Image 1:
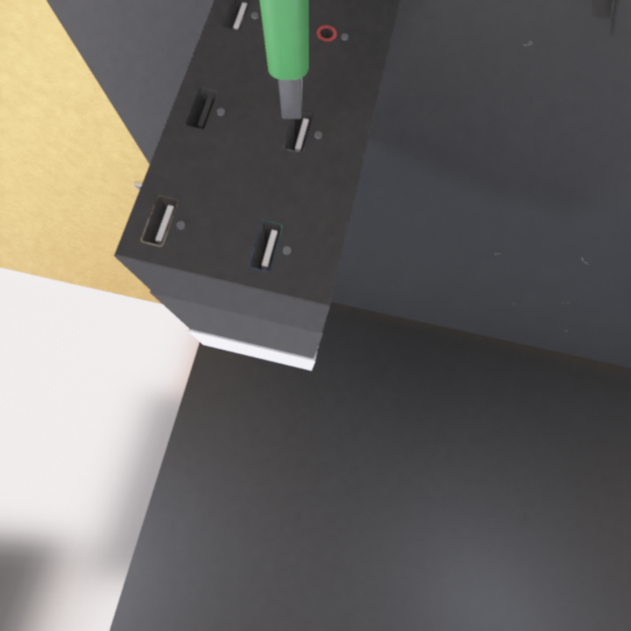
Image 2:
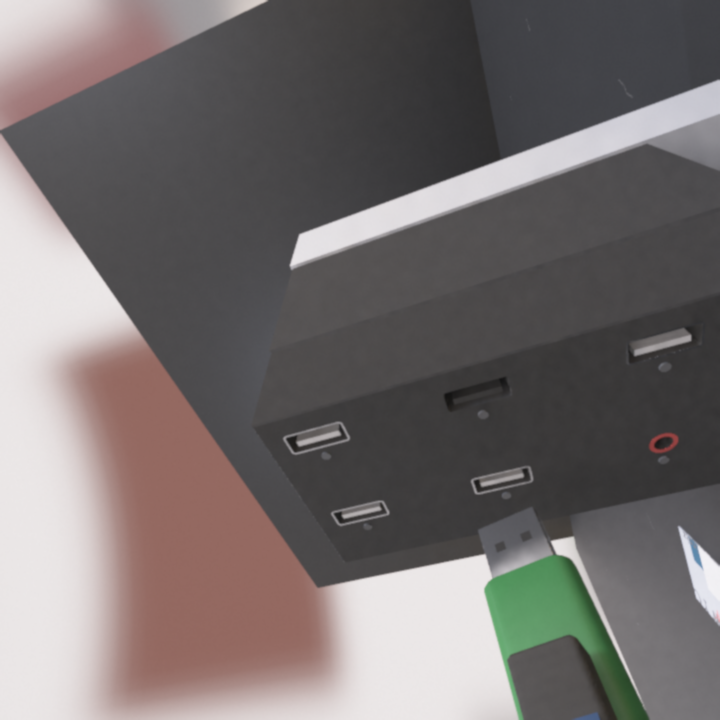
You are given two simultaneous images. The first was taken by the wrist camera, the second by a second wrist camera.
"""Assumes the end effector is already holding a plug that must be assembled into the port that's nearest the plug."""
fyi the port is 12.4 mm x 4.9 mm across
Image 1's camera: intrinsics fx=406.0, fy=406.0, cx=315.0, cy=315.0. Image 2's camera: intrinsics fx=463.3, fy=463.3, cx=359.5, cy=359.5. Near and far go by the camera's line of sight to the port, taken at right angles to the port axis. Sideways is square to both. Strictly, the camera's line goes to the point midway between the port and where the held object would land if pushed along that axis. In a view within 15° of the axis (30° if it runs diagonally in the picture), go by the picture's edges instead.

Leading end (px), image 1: (292, 98)
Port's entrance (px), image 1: (298, 130)
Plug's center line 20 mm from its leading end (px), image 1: (286, 11)
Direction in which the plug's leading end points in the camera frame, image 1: [0.00, 0.32, 0.95]
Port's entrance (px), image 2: (502, 480)
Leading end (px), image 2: (508, 523)
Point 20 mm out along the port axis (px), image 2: (528, 563)
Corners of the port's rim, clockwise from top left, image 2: (472, 479), (528, 466), (531, 480), (477, 493)
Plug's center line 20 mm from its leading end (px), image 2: (545, 622)
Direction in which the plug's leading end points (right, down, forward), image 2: [-0.02, -0.50, 0.86]
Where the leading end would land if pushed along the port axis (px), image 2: (494, 477)
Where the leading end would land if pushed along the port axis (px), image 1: (292, 133)

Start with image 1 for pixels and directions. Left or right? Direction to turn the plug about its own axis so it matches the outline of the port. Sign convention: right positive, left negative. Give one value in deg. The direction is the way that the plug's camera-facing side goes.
-13

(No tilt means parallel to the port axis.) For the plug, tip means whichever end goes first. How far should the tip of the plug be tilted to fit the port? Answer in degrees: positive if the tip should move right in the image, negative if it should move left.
-3°

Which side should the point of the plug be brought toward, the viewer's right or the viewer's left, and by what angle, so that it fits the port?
The viewer's left, 3°

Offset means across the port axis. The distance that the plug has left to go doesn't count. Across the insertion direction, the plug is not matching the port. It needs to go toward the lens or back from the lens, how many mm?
Back from the lens, 1.0 mm.

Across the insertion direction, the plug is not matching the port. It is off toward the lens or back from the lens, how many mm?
Toward the lens, 1.0 mm.

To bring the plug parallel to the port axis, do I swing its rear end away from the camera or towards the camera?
Towards

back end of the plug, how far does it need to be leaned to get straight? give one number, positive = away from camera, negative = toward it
-4°

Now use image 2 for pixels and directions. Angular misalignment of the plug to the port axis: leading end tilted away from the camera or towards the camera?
Away

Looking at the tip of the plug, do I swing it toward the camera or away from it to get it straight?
Toward
